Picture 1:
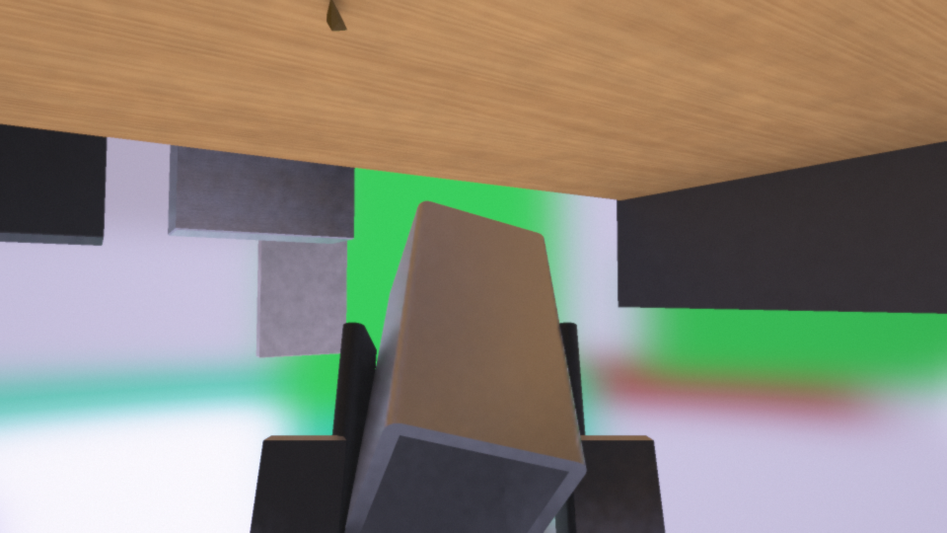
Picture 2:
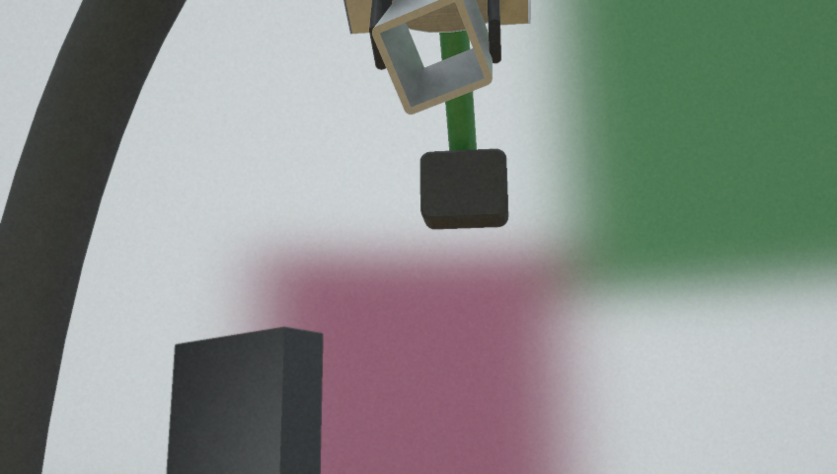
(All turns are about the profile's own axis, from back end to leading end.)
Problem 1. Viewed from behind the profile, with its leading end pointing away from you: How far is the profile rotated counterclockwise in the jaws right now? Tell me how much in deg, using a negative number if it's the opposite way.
-19
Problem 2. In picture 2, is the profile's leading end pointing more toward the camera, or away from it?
toward
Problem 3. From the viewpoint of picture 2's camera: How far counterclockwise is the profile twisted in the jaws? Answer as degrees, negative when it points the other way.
19
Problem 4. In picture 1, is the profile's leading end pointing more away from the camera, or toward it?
away
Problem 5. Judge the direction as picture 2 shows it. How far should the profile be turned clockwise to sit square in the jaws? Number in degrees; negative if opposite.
19
